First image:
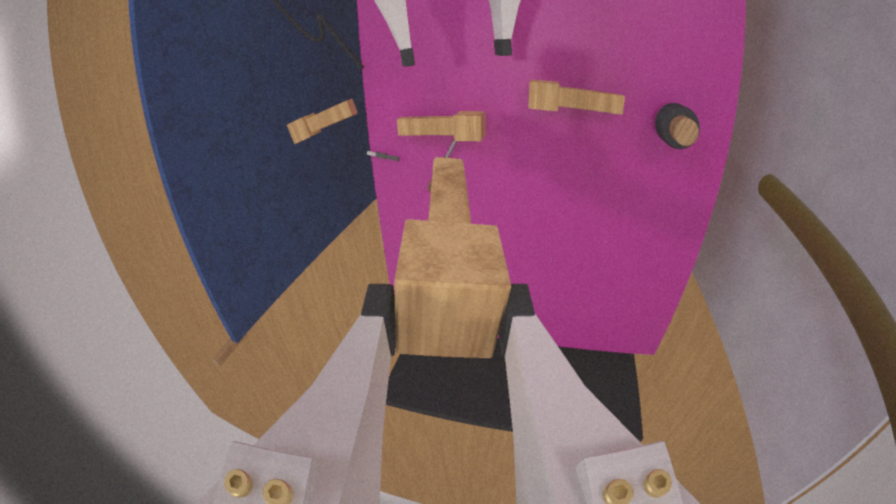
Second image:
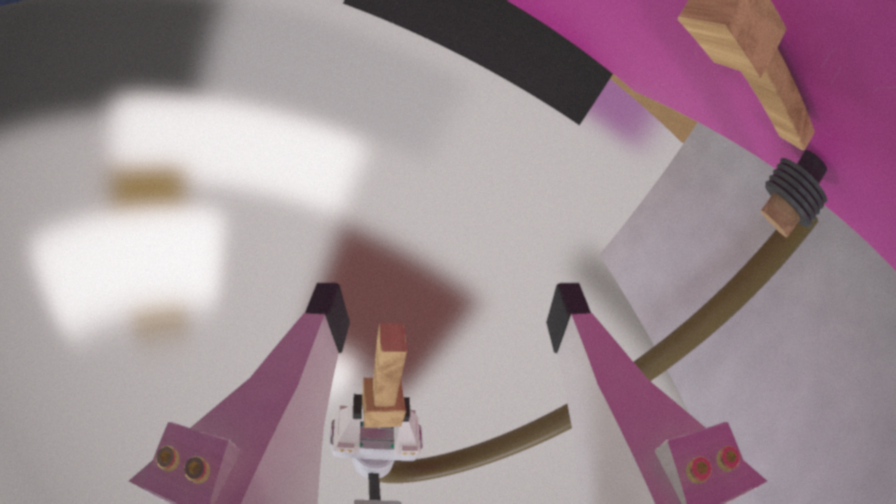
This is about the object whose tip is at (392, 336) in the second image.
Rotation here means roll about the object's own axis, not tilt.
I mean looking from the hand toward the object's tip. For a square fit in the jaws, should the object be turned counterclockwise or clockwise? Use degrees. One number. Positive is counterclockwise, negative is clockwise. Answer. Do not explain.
4.9
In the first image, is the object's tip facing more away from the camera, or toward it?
away
